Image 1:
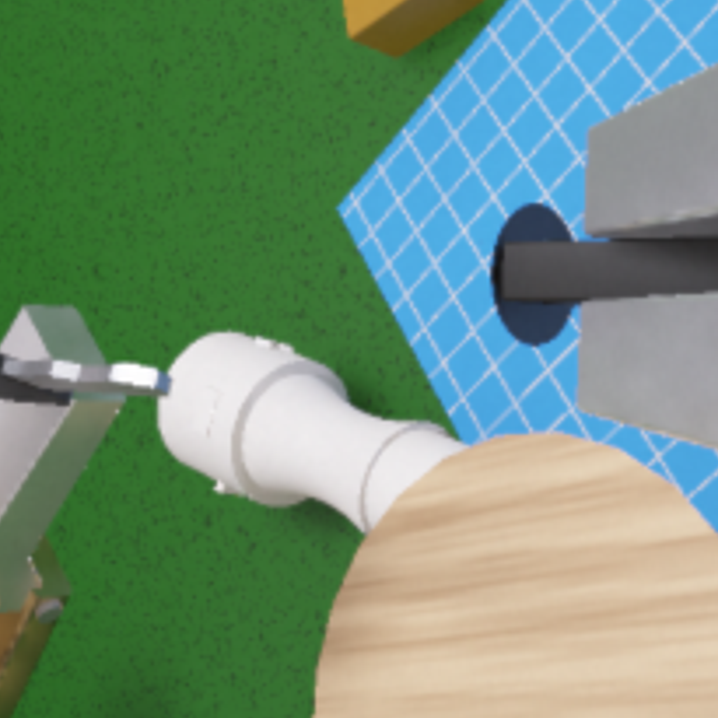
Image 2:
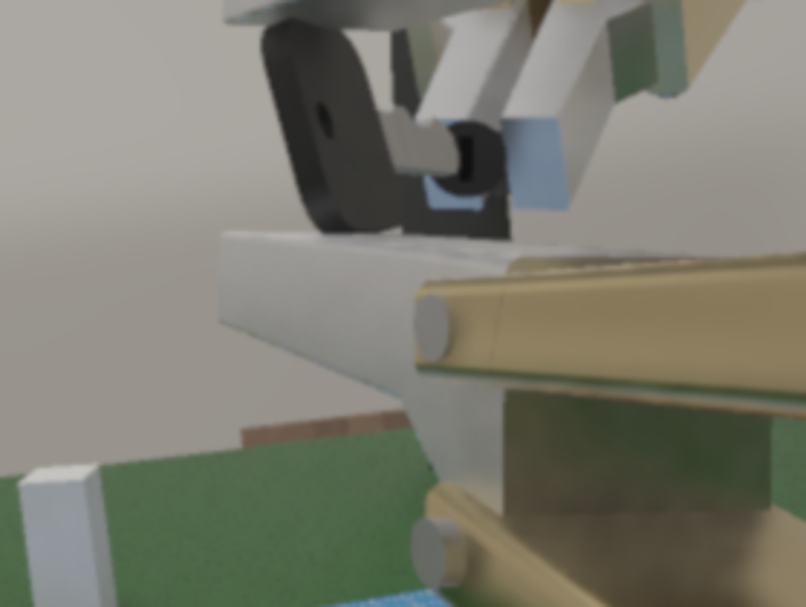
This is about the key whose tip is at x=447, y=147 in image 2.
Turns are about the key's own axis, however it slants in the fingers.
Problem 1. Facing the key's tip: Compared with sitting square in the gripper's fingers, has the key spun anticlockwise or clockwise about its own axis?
clockwise
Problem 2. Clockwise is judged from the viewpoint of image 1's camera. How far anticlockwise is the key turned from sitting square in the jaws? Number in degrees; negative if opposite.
-17
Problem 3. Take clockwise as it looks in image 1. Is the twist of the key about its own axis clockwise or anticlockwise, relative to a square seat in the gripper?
clockwise
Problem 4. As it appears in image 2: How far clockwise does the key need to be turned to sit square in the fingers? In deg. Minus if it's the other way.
17
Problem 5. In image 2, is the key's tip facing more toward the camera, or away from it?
away
